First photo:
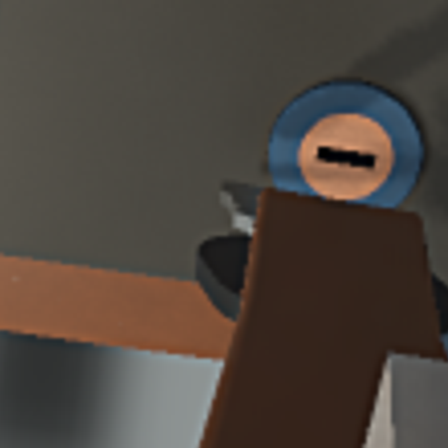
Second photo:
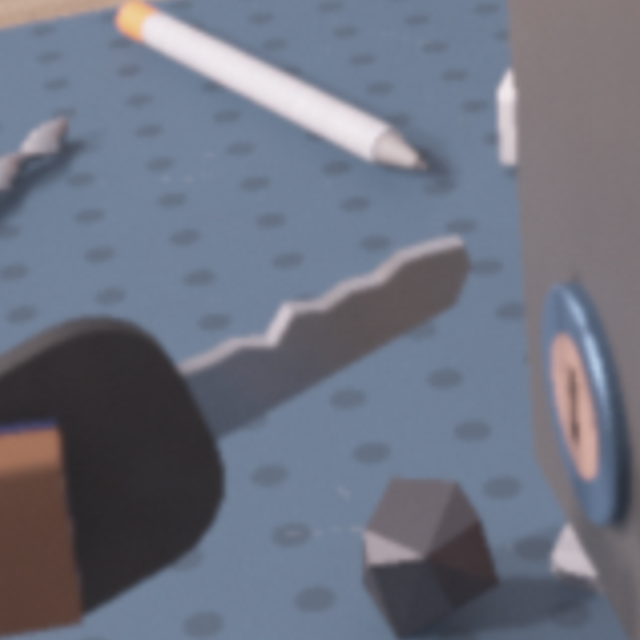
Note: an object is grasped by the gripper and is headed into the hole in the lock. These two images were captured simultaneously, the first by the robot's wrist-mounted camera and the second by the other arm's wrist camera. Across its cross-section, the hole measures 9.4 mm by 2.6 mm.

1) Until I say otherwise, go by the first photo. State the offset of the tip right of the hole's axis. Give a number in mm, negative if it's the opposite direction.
-17.9
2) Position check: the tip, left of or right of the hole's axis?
Left
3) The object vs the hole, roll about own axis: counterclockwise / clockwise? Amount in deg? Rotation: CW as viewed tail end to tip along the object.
0°
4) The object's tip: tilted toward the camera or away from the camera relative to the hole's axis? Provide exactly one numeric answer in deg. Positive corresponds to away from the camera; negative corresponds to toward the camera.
8
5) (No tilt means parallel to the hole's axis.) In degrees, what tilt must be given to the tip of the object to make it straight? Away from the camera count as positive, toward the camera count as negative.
-8°
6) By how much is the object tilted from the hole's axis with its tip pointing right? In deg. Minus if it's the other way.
-17
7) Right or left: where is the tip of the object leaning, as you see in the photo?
left
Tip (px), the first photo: (230, 188)
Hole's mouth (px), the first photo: (346, 157)
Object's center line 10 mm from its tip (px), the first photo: (248, 206)
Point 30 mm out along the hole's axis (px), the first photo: (359, 243)
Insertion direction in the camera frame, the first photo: [-0.04, -0.45, 0.89]
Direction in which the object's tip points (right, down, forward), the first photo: [-0.32, -0.30, 0.90]
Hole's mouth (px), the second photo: (574, 406)
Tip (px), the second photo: (463, 250)
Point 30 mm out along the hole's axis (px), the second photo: (279, 466)
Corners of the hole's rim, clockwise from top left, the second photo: (569, 360), (576, 373), (580, 452), (573, 438)
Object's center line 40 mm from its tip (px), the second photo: (98, 458)
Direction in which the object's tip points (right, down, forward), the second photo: [0.82, -0.49, 0.30]
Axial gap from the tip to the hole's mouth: 9.2 mm
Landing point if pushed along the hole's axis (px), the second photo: (555, 234)
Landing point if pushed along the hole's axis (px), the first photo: (232, 164)
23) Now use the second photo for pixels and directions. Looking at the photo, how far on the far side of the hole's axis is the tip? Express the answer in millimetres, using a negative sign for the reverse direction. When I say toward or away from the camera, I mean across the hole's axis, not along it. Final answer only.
-5.8
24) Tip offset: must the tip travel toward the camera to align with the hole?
No
